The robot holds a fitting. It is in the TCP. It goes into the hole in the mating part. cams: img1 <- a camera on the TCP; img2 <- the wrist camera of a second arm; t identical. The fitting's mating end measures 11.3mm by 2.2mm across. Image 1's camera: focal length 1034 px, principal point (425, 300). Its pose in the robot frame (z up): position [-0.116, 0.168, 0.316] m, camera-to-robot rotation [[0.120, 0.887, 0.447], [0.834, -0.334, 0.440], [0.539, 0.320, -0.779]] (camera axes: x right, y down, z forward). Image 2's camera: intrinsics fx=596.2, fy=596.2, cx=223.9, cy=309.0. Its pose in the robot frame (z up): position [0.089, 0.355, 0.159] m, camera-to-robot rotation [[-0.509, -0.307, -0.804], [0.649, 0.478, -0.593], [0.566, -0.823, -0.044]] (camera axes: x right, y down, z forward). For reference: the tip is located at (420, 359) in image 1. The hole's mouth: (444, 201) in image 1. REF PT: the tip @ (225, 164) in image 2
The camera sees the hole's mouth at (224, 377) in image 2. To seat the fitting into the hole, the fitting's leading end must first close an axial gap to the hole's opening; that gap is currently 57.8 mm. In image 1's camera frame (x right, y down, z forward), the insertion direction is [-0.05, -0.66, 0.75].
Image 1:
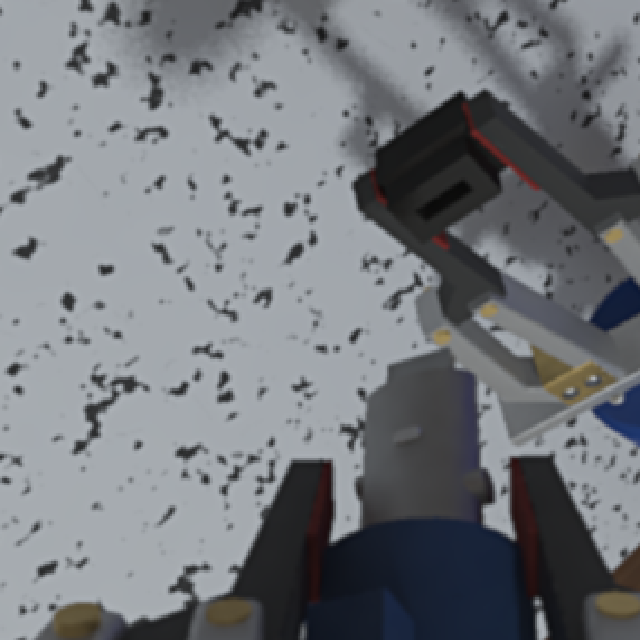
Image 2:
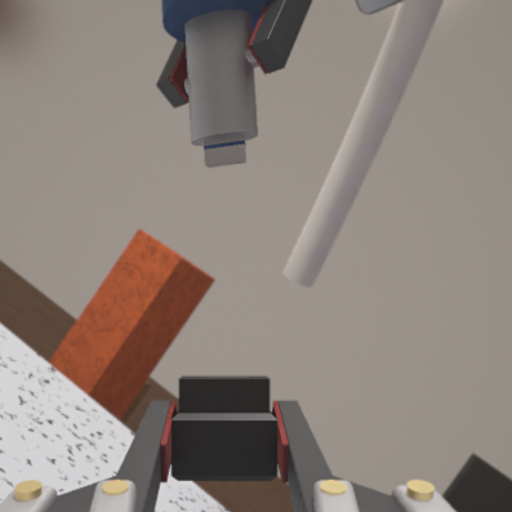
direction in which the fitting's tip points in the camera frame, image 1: [0.00, -0.69, 0.73]
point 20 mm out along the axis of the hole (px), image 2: (224, 297)
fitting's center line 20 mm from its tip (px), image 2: (221, 93)
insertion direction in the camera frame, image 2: [0.00, 1.00, -0.06]
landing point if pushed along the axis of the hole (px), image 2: (225, 374)
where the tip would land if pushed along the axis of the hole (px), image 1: (408, 162)
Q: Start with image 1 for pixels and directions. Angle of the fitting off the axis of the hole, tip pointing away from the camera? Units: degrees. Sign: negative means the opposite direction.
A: -2
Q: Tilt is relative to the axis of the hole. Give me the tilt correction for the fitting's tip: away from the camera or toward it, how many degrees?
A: Away from the camera, 2°
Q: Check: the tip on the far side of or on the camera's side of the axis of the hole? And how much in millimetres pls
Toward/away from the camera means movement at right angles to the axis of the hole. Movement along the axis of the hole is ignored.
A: 10.6 mm to the camera's side
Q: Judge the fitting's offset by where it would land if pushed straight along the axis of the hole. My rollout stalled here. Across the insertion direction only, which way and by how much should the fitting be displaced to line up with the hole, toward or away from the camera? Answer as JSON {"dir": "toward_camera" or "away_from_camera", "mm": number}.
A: {"dir": "away_from_camera", "mm": 10.6}
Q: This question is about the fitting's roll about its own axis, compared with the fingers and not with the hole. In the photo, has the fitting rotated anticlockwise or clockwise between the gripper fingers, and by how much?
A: It has rotated 23° anticlockwise between the fingers.
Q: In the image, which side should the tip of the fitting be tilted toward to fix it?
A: Left
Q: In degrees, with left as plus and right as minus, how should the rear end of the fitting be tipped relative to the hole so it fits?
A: -3°
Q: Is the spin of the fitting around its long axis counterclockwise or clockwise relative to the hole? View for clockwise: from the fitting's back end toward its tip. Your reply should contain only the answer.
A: clockwise
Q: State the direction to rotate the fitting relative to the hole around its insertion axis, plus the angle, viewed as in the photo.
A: counterclockwise, 15°
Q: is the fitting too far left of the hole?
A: yes
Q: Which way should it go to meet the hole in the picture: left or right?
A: Right
